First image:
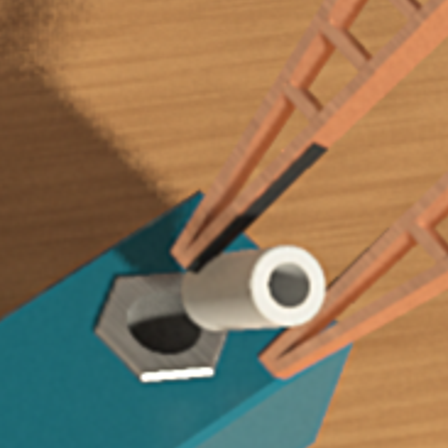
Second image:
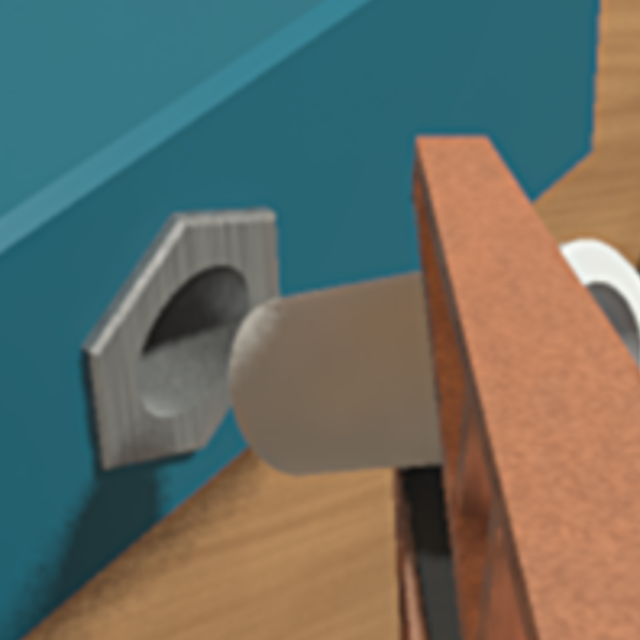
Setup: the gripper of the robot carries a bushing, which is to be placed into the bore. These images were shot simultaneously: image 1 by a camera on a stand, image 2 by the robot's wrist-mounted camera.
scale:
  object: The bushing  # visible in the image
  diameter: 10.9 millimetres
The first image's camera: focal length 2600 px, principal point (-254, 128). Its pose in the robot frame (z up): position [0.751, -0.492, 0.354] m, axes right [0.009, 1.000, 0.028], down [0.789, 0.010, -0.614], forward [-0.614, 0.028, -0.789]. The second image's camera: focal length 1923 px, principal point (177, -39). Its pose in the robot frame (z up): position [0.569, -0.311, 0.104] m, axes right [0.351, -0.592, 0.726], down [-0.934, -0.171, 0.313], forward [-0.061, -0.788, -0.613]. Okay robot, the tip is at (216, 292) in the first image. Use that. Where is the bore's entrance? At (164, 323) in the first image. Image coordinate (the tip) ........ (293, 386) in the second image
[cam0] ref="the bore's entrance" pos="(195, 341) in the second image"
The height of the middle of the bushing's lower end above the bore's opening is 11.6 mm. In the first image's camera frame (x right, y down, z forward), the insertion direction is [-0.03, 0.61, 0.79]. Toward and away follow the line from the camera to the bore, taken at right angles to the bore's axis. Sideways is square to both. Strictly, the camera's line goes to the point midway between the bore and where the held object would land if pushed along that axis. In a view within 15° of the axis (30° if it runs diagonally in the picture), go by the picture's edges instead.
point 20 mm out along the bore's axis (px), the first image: (186, 245)
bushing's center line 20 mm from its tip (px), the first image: (276, 286)
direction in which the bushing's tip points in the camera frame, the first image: [-0.24, 0.10, 0.97]
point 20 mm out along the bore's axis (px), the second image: (431, 481)
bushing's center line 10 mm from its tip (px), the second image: (413, 368)
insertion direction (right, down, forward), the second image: [-0.73, -0.31, 0.61]
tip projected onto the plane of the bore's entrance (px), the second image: (158, 306)
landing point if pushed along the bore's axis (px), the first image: (203, 336)

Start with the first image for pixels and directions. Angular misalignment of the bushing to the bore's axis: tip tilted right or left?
left

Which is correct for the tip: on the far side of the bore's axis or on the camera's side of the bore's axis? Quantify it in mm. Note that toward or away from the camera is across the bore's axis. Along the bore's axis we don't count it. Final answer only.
camera's side, 0.4 mm

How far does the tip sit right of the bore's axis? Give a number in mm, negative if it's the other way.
+6.0

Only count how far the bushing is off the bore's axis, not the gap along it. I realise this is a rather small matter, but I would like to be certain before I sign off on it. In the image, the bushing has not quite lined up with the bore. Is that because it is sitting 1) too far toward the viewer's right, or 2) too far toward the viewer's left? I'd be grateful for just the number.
1

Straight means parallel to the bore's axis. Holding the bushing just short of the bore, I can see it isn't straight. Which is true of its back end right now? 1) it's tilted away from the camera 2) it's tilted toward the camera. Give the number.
2

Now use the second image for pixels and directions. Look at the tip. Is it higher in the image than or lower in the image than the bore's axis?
higher

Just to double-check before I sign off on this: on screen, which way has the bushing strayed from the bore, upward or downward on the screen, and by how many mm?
Upward, 0.7 mm
